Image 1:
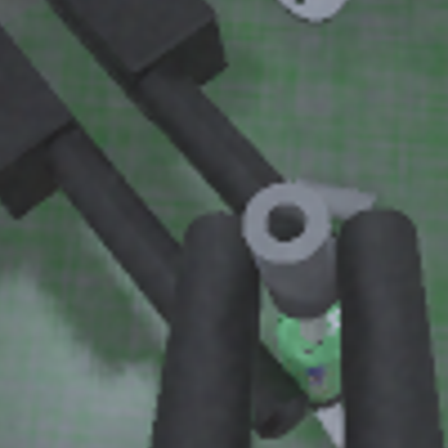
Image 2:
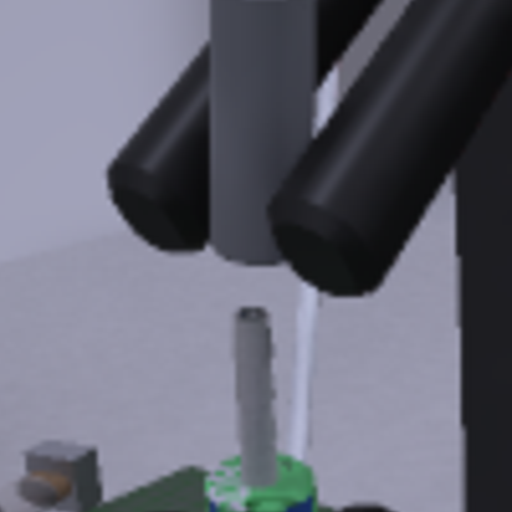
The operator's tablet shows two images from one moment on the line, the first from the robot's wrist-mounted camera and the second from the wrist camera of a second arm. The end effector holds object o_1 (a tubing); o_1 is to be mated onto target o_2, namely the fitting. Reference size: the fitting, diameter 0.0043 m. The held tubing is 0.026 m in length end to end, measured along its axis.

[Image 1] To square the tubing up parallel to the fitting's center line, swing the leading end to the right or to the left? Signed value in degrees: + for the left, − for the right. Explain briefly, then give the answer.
Leading end at (304, 286)
20 mm back along its center line: (290, 238)
If it were straight, that would be at (299, 233)
The difference has a component of 9.5 px to the left
At about 8.48 px/mm, that's 9.5 / 8.48 = 1.1 mm
Its tail end leans asin(1.1 / 20) = 3° that way, so its leading end points to the right
Answer: +3
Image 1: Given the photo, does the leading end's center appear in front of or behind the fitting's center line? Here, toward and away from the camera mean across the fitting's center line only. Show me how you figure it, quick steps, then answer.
Image 1: leading end at (304, 286), fitting at (310, 292)
Image 2: leading end at (260, 248), fitting at (250, 313)
Let g be the gap along the axis, d the offset away from image 1's camera, and s the offset to the right in image 1
s ≈ -0.8 mm
In image 1 it looks 0.9 mm out along the axis: 0.31 g + 0.95 d + 0.01 s = 0.9
In image 2 it looks 6.3 mm out along the axis: 0.91 g - 0.32 d + 0.25 s = 6.3
Solving: g = 6.7 mm, d = -1.2 mm
Answer: in front
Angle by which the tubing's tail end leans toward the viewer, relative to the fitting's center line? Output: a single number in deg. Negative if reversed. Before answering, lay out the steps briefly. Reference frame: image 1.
If it were straight, the tubing would be seen about 18° from end-on
It's seen about 17° from end-on
Its tail end leans 18 - 17 = 1° toward the viewer, so its leading end points away from the viewer
Answer: +1
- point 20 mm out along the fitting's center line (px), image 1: (307, 243)
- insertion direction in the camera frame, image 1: [0.09, 0.51, 0.86]
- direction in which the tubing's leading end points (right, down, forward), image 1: [0.14, 0.48, 0.87]
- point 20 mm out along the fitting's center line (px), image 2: (238, 119)
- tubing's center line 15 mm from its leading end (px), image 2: (262, 100)
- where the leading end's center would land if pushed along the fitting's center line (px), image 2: (264, 310)
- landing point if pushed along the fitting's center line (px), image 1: (306, 301)
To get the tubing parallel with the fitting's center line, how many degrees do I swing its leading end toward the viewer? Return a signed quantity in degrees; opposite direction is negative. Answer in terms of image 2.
+1
